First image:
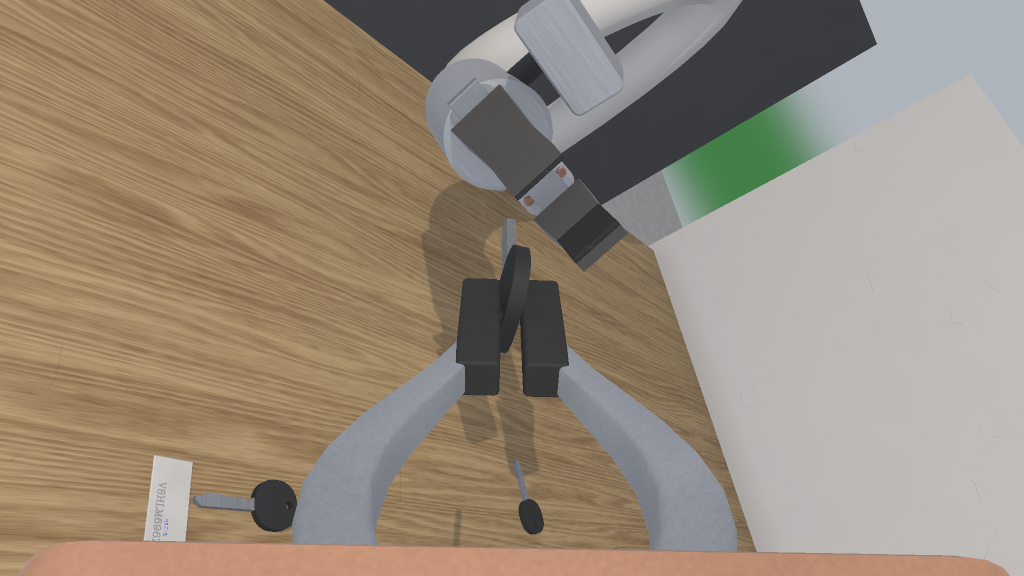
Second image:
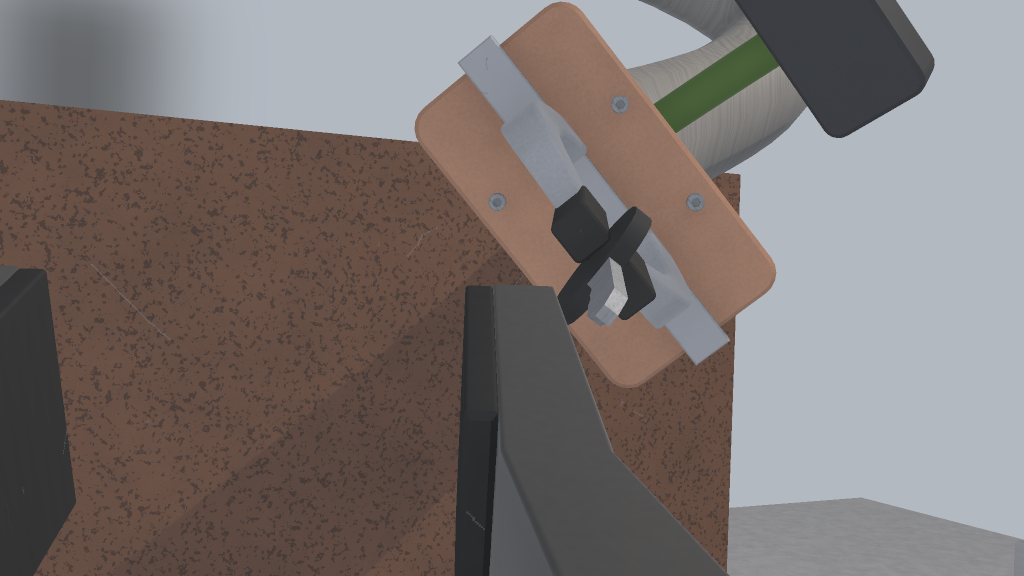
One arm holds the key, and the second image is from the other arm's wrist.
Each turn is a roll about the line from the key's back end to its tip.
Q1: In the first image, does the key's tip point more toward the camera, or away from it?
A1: away
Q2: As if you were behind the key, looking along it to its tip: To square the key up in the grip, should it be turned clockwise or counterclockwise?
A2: counterclockwise
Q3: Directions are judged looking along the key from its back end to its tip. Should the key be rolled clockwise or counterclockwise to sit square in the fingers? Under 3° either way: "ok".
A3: counterclockwise
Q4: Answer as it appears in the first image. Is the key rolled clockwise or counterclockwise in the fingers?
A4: clockwise
